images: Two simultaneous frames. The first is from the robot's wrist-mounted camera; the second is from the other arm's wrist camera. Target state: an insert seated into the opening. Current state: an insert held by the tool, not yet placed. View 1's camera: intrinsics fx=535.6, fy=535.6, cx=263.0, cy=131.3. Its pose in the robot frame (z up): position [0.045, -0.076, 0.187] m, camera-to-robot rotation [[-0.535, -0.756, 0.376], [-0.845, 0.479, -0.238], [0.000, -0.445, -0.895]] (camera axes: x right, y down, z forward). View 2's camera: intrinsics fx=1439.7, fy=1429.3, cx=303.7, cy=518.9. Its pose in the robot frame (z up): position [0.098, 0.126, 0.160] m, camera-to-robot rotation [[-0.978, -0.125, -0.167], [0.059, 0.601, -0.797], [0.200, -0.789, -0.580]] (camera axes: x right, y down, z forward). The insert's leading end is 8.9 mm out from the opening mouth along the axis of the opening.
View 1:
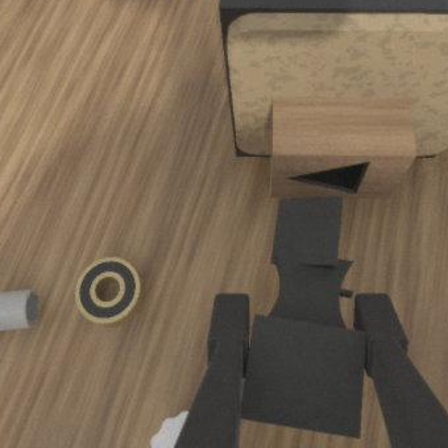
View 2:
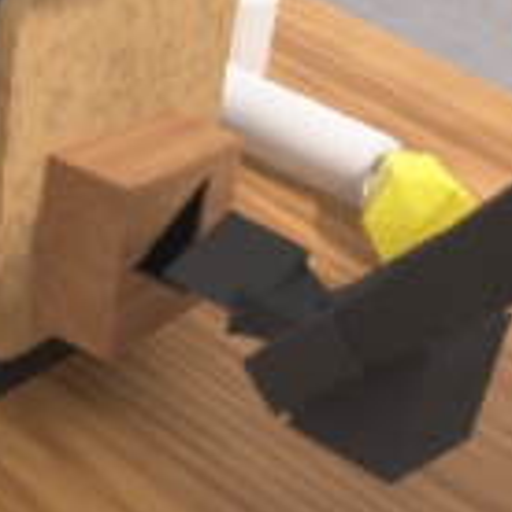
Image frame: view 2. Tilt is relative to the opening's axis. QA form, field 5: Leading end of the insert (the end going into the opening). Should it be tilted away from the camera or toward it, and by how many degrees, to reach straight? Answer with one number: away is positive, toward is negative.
-7°
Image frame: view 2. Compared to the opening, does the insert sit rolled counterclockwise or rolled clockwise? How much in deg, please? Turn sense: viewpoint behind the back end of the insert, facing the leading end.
clockwise, 2 degrees
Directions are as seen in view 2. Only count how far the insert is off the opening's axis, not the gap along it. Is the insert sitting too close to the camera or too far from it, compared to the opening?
Too close
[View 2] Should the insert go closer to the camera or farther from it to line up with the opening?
Farther
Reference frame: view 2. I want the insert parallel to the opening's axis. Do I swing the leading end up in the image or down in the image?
down
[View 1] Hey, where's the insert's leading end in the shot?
(318, 204)
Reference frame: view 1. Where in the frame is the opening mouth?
(336, 178)
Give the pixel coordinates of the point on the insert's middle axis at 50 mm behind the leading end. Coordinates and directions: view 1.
(297, 395)
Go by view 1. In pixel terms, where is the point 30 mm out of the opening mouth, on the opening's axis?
(342, 280)
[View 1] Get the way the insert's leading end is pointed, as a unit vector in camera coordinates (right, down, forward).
[0.15, -0.89, 0.44]
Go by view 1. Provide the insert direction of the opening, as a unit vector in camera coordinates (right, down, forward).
[0.01, -0.90, 0.45]
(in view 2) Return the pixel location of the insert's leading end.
(201, 261)
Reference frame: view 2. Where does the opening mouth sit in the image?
(176, 247)
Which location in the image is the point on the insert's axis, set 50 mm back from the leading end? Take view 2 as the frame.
(420, 382)
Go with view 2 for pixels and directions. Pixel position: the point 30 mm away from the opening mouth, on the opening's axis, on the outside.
(311, 307)
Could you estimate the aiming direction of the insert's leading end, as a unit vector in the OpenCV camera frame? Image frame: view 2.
[-0.78, -0.49, 0.39]
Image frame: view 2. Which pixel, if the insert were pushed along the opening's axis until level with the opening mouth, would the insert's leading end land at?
(161, 243)
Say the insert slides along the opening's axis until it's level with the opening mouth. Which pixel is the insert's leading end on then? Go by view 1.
(317, 175)
